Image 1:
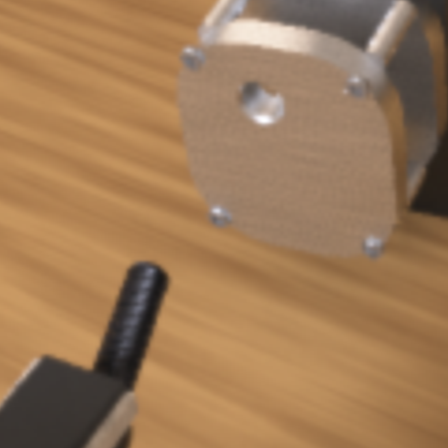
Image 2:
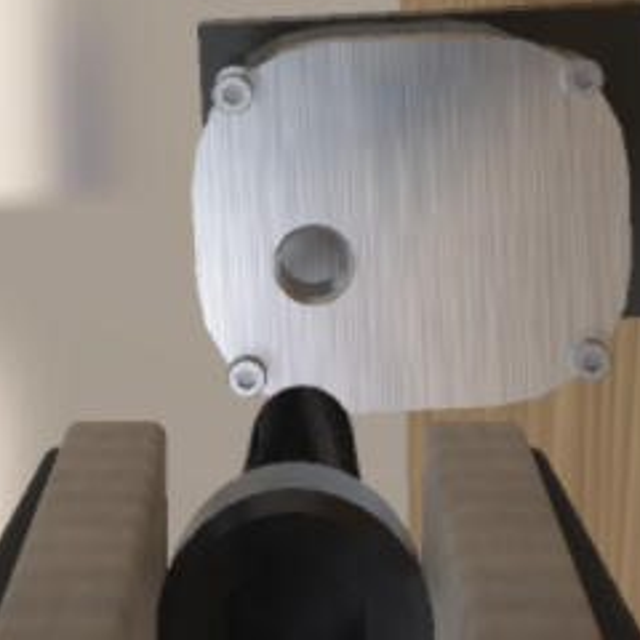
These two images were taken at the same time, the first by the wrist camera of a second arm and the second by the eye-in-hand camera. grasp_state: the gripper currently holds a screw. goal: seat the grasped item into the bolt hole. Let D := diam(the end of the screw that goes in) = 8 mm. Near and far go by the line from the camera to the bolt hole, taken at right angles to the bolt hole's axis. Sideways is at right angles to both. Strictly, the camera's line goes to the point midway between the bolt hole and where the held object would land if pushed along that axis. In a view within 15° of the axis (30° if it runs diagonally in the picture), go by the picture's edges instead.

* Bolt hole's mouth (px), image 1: [260, 102]
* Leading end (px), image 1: [148, 276]
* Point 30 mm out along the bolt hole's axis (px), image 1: [196, 202]
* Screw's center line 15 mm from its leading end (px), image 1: [127, 337]
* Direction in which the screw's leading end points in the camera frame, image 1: [0.08, -0.73, 0.68]
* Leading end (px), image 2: [302, 435]
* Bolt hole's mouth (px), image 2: [314, 265]
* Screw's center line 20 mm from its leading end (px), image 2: [299, 507]
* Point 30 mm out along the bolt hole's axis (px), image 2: [324, 350]
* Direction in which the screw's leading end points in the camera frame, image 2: [0.02, 0.13, 0.99]
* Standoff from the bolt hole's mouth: 52.2 mm
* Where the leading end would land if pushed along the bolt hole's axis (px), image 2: [293, 255]
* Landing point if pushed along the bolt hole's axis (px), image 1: [265, 93]

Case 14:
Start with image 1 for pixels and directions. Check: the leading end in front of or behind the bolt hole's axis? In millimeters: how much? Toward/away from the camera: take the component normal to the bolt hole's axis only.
In front, 2.8 mm

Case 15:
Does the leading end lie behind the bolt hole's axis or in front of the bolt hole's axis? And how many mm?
In front, 2.8 mm

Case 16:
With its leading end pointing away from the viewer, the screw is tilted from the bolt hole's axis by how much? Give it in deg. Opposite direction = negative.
7

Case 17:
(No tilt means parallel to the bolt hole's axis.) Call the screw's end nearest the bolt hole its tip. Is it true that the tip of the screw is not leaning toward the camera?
Yes

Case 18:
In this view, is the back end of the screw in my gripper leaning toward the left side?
No

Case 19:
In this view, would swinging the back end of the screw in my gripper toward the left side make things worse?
No

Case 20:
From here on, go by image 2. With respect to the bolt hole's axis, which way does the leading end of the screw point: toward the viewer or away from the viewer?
Away

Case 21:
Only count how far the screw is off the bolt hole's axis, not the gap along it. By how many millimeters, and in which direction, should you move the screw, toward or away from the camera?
1.4 mm away from the camera

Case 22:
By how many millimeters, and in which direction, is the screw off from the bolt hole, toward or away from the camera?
1.4 mm toward the camera
